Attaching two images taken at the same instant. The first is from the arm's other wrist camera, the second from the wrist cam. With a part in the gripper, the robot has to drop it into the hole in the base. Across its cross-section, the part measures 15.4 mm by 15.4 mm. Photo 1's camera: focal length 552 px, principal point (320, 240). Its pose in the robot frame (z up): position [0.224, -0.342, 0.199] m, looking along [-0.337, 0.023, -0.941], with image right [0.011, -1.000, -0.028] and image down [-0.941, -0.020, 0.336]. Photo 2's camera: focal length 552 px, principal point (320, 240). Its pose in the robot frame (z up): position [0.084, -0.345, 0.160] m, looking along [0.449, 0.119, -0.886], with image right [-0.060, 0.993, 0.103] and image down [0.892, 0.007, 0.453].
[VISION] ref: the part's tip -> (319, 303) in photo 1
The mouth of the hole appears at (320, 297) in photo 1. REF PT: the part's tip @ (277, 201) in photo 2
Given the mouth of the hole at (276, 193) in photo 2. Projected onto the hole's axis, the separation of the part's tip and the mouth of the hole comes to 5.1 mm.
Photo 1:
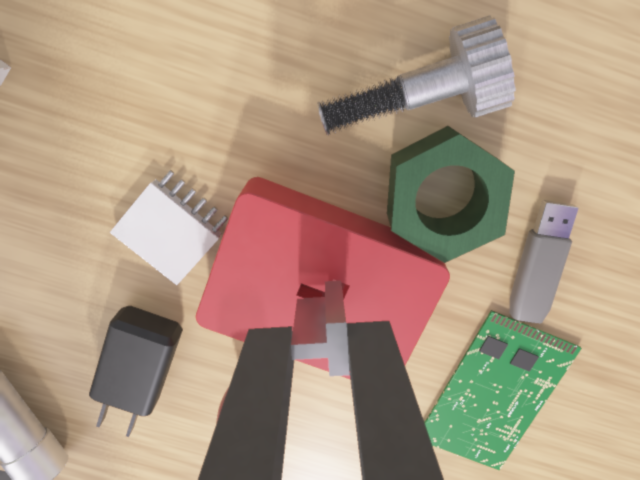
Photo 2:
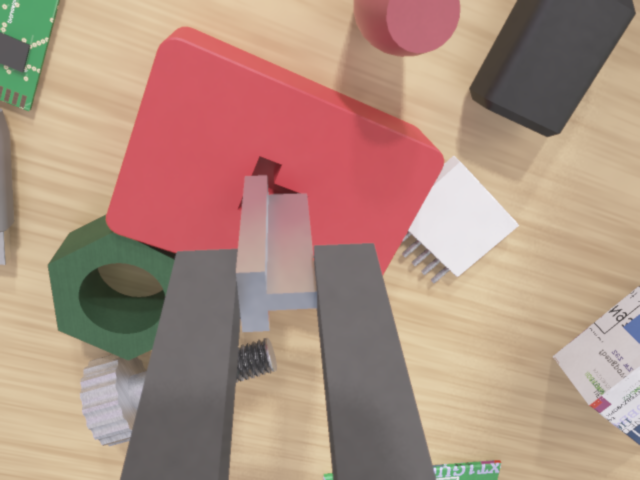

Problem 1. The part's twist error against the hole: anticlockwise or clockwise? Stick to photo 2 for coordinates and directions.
The twist error is anticlockwise.

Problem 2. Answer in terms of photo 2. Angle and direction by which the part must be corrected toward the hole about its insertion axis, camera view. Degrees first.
25.0° clockwise

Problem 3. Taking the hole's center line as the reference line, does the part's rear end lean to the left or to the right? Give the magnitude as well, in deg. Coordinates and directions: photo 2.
Left, 2.3°

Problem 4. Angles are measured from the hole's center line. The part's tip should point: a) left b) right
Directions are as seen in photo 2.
a

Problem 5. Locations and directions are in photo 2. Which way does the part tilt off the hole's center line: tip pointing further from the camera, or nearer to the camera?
Nearer
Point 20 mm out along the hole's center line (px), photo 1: (318, 324)
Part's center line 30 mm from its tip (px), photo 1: (319, 337)
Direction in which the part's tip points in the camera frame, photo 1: [0.00, -0.22, 0.98]
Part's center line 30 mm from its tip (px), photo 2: (277, 272)
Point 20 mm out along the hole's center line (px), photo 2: (279, 226)
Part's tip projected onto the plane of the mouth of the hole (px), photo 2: (276, 194)
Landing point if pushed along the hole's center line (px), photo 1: (320, 296)
